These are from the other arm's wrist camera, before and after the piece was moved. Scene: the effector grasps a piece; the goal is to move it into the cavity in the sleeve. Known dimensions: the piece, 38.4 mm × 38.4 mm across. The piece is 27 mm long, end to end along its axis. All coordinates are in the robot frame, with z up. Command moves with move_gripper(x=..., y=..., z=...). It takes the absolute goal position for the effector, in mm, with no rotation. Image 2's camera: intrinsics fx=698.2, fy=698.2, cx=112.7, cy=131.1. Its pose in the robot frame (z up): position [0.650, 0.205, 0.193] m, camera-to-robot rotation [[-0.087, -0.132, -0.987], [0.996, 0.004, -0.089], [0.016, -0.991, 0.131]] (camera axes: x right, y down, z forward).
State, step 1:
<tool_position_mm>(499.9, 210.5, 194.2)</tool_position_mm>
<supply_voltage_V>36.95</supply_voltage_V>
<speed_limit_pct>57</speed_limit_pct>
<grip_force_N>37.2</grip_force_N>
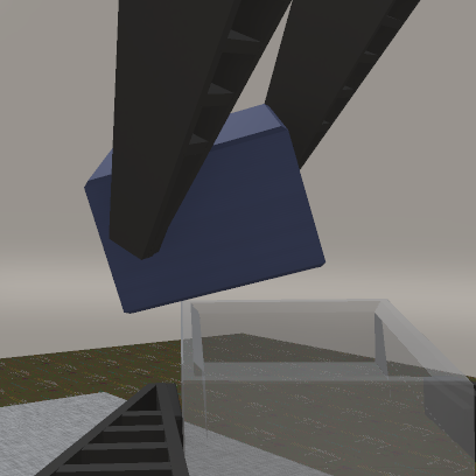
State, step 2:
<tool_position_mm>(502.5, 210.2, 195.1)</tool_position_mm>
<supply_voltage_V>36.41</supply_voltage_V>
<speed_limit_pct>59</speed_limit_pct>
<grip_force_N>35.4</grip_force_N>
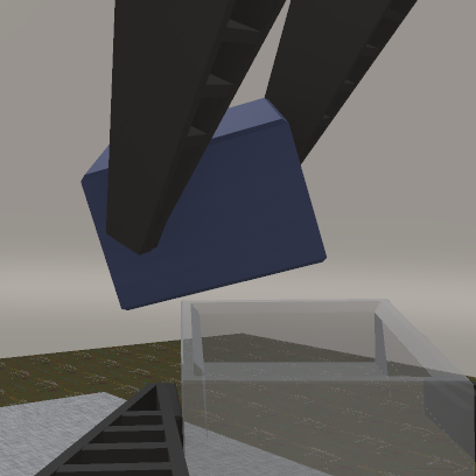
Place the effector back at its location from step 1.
move_gripper(x=499.9, y=210.5, z=194.2)
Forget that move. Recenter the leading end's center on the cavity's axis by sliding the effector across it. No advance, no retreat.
move_gripper(x=503.7, y=225.9, z=195.5)
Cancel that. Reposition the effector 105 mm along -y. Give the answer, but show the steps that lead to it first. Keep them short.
Now at (502.5, 210.2, 195.1)
Move by (0.0, -105.0, 0.0)
x: 502.5 + 0.0 = 502.5
y: 210.2 - 105.0 = 105.2
z: 195.1 + 0.0 = 195.1
Answer: move_gripper(x=502.5, y=105.2, z=195.1)
